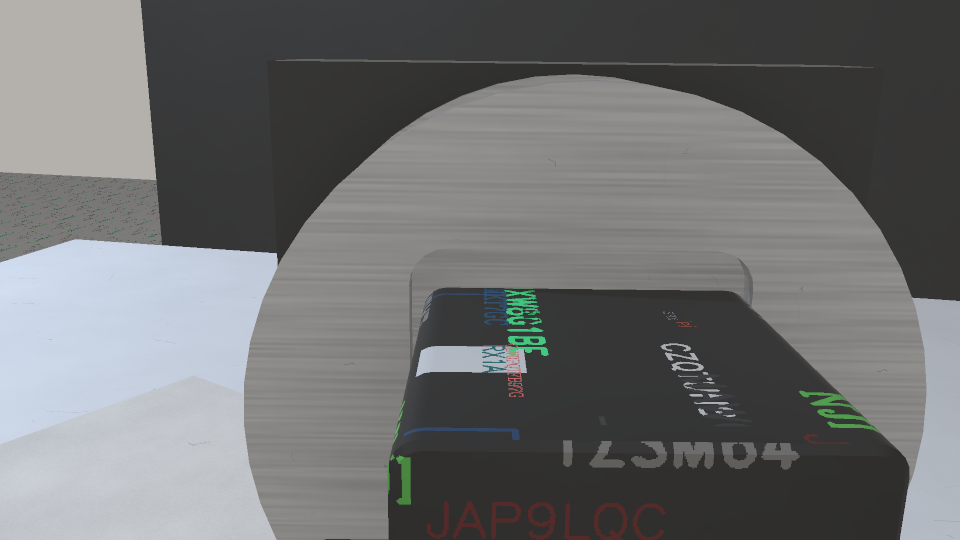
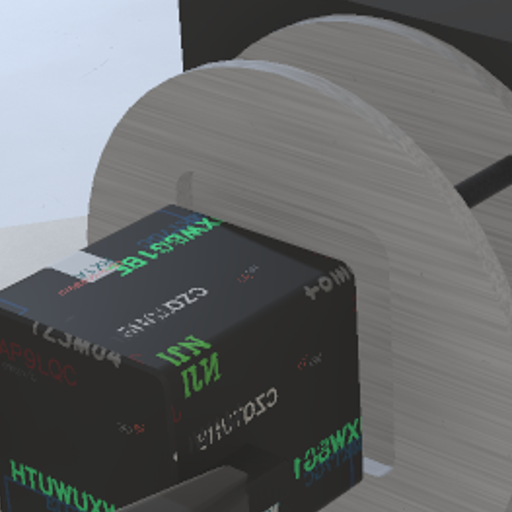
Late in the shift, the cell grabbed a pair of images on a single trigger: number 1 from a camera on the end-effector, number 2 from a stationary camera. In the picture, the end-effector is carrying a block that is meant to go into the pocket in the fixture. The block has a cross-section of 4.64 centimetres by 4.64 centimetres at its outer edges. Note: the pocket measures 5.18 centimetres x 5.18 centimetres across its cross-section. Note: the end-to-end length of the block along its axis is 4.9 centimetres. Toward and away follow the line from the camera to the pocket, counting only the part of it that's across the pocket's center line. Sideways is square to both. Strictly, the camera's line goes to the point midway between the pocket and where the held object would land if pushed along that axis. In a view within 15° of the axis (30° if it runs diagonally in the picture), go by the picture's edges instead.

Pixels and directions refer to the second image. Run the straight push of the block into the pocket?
Yes. It's lined up and straight, so slide it straight in.
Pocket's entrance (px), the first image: (575, 410)
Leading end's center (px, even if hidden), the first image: (578, 435)
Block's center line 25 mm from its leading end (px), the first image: (601, 528)
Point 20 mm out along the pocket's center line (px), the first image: (591, 473)
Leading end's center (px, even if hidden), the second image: (265, 342)
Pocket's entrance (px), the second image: (284, 324)
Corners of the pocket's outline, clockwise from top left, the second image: (173, 164), (388, 234), (395, 484), (192, 402)
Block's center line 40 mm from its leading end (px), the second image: (113, 433)
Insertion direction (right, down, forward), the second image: [0.61, -0.38, 0.69]
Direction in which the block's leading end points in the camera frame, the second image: [0.61, -0.39, 0.69]
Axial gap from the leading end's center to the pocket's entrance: 5.4 mm
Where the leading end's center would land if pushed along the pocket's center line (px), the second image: (284, 331)
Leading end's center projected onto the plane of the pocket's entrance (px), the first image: (575, 419)
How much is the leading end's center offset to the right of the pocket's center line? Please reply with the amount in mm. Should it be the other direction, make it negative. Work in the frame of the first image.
-0.4
